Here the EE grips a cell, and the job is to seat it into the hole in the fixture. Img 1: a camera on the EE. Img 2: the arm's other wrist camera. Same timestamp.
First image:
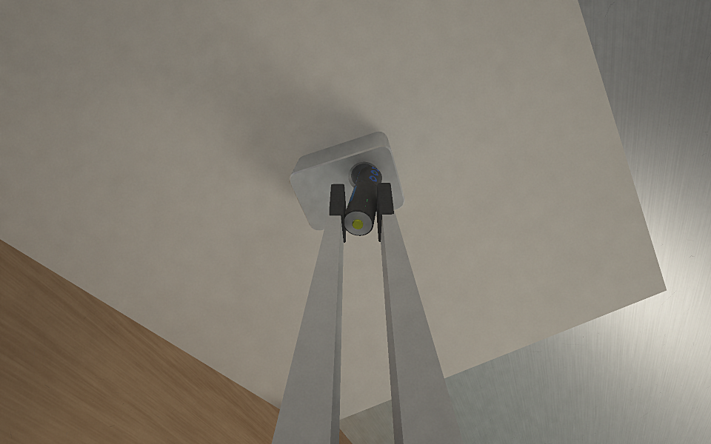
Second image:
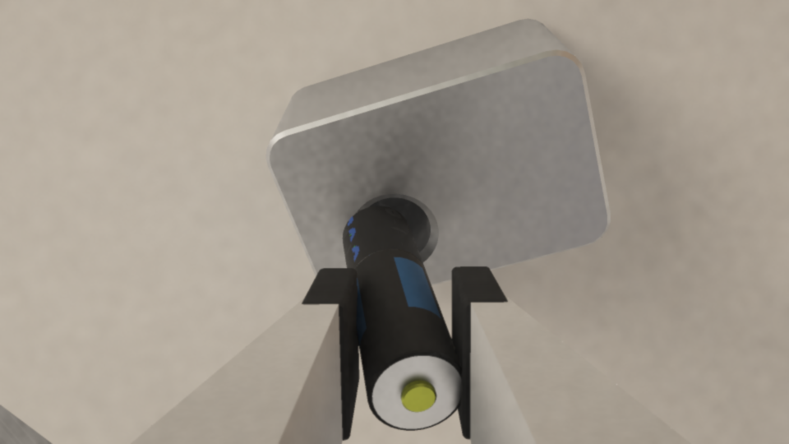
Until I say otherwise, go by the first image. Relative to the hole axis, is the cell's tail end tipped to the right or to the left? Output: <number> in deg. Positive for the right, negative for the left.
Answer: -9
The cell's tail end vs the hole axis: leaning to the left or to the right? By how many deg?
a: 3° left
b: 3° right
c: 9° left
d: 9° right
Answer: c
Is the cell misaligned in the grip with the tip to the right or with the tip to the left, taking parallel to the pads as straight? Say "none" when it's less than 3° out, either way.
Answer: right
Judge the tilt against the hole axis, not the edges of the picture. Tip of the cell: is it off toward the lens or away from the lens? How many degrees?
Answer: Toward the lens, 2°
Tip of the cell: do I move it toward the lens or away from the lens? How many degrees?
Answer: Away from the lens, 2°
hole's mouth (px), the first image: (363, 176)
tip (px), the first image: (370, 177)
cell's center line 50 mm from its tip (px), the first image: (357, 223)
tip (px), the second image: (376, 236)
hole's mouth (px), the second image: (394, 234)
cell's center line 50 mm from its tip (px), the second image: (417, 393)
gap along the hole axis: 1.1 mm
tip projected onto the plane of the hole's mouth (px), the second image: (376, 233)
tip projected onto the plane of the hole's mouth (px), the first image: (370, 176)
